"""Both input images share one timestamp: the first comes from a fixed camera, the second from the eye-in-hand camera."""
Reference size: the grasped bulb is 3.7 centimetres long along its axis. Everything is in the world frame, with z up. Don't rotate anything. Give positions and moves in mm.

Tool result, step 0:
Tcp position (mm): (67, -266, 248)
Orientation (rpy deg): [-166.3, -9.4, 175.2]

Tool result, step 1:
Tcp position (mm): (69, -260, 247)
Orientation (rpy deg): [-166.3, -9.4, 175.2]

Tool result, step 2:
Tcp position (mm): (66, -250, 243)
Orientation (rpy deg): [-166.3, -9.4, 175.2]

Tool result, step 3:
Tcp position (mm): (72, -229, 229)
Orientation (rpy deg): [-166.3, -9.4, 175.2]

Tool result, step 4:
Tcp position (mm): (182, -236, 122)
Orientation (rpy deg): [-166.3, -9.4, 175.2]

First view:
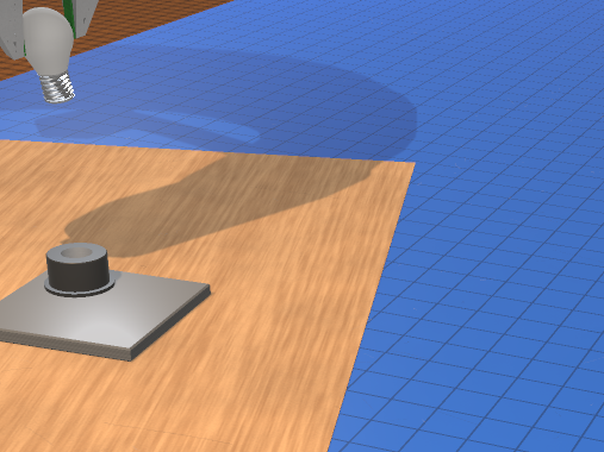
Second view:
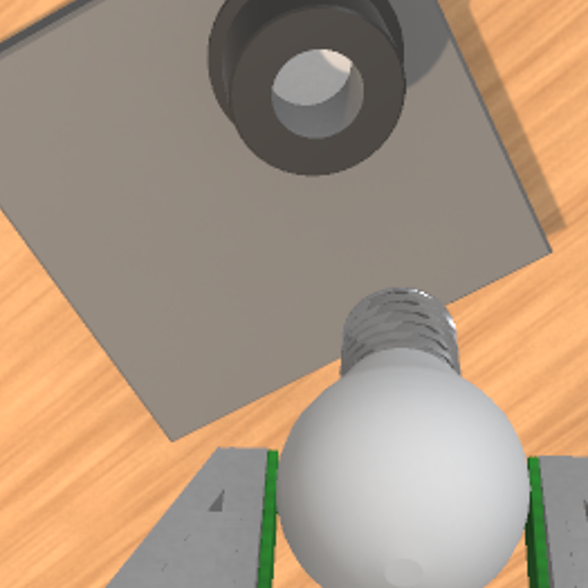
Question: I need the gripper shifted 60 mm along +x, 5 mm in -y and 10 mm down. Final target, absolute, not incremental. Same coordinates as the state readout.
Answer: (242, -241, 112)
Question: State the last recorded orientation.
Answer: [-166.3, -9.4, 175.2]
